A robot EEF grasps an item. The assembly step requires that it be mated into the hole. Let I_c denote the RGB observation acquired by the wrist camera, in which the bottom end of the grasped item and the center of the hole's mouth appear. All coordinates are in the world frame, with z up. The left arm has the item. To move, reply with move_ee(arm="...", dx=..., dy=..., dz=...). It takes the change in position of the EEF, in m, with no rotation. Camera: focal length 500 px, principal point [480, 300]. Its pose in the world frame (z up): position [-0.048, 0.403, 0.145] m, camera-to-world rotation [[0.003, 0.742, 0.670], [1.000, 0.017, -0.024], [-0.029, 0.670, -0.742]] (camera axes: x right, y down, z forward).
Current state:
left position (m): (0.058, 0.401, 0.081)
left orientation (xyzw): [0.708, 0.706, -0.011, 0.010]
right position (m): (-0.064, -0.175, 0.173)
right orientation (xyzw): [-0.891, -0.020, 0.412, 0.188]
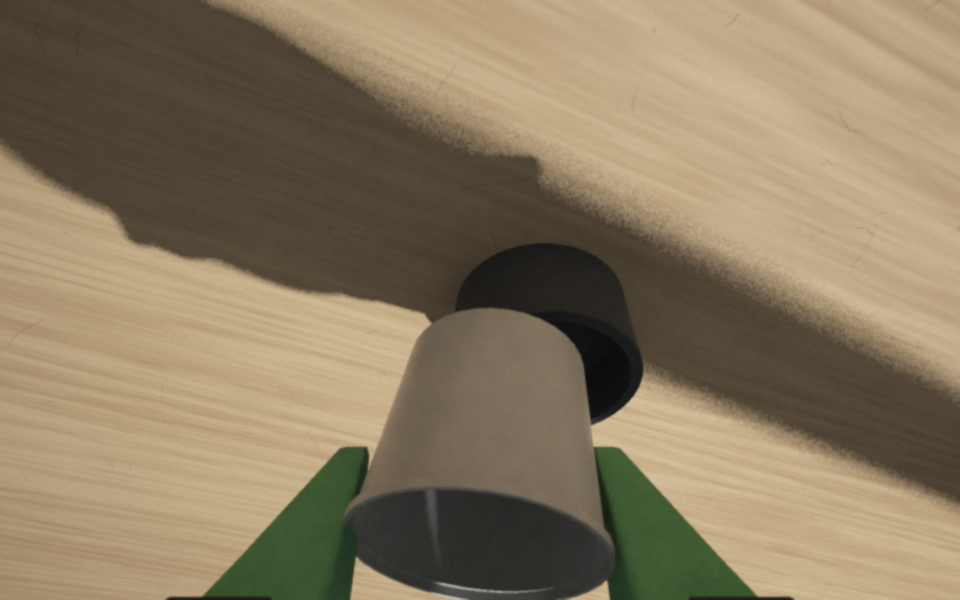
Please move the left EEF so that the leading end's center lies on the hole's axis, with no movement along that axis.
move_ee(arm="left", dx=0.011, dy=0.015, dz=0.000)
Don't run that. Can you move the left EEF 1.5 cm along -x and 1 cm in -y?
move_ee(arm="left", dx=-0.015, dy=-0.010, dz=0.000)
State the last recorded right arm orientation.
[-0.891, -0.020, 0.412, 0.188]
